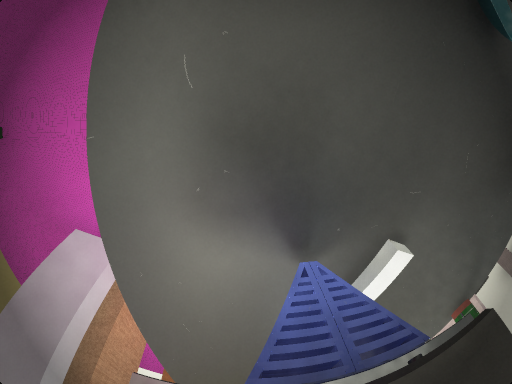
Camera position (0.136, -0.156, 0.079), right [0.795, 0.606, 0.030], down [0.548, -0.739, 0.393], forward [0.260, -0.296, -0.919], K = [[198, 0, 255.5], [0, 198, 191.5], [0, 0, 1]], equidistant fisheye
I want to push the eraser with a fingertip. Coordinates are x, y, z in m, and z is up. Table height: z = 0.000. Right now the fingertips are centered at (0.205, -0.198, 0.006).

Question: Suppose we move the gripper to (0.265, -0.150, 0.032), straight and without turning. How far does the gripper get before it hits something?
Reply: All the way
